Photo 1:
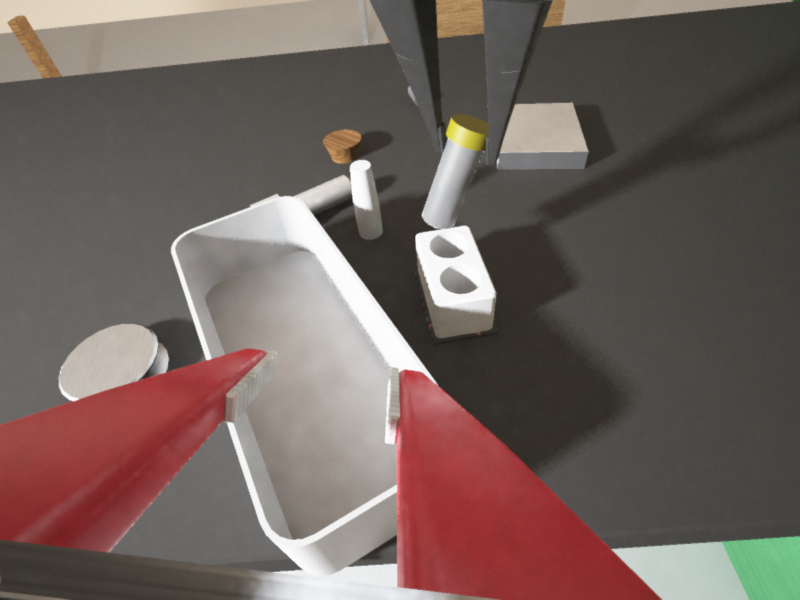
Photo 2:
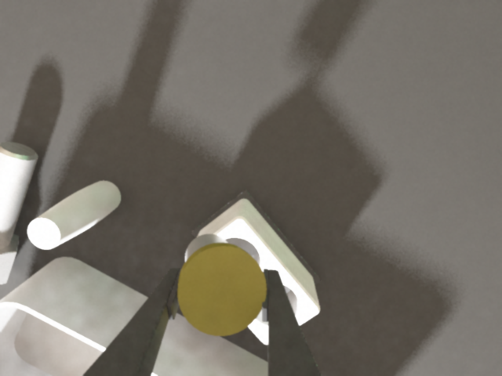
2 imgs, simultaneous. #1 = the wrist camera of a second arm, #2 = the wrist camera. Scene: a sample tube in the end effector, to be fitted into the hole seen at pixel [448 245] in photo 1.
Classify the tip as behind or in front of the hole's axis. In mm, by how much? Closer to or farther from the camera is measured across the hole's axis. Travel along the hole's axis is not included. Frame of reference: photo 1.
Behind, 12.5 mm

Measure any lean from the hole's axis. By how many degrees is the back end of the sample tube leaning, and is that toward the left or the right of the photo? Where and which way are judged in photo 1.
19°, toward the right.

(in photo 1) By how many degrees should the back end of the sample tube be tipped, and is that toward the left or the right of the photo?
19°, toward the left.

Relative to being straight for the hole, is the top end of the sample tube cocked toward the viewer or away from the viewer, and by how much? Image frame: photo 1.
Away from the viewer, 9°
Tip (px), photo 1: [437, 220]
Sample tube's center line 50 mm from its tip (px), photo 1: [462, 154]
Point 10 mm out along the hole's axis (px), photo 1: [448, 234]
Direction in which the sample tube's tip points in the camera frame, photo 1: [-0.26, 0.73, 0.63]
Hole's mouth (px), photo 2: [235, 260]
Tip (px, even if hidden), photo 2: [208, 256]
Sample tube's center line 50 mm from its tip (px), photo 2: [217, 277]
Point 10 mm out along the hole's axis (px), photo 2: [233, 269]
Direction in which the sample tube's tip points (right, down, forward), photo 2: [-0.17, 0.04, 0.98]
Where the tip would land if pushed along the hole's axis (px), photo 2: [212, 247]
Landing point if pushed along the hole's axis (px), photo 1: [437, 233]

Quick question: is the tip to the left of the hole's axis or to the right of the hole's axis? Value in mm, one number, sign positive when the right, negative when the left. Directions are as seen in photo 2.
-14.1

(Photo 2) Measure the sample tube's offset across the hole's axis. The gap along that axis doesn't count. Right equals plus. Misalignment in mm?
-14.1 mm
